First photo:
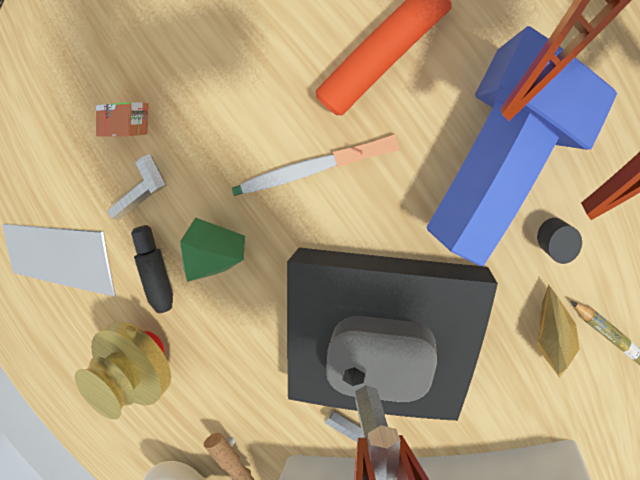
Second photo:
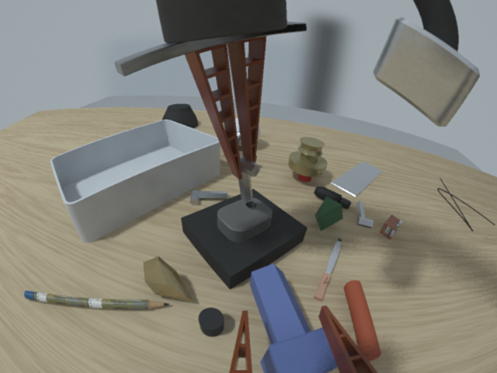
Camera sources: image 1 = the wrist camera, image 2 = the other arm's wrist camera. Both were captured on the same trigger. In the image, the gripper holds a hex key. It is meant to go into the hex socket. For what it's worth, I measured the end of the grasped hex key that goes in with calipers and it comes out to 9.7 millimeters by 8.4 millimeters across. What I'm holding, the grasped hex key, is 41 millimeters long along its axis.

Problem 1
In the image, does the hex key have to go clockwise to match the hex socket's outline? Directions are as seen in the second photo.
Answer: Yes.

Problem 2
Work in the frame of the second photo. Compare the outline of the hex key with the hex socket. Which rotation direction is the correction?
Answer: Clockwise

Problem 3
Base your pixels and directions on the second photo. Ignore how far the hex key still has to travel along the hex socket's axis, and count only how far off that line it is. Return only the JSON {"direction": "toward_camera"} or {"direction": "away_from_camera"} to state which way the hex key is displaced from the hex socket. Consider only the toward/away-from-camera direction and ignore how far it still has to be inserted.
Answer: {"direction": "toward_camera"}

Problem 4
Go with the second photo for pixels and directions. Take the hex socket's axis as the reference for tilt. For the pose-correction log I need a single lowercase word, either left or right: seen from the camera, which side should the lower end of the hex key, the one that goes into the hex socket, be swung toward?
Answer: left

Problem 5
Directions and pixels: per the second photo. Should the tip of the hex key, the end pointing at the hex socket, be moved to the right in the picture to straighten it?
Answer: No

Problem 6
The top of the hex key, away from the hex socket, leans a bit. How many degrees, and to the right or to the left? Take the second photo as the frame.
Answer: 8° to the left

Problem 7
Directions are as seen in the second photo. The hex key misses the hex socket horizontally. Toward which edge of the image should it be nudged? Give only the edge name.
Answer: right

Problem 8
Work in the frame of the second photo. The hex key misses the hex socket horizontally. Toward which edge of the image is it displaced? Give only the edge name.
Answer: left

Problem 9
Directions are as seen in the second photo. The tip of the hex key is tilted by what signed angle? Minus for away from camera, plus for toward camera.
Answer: -13°
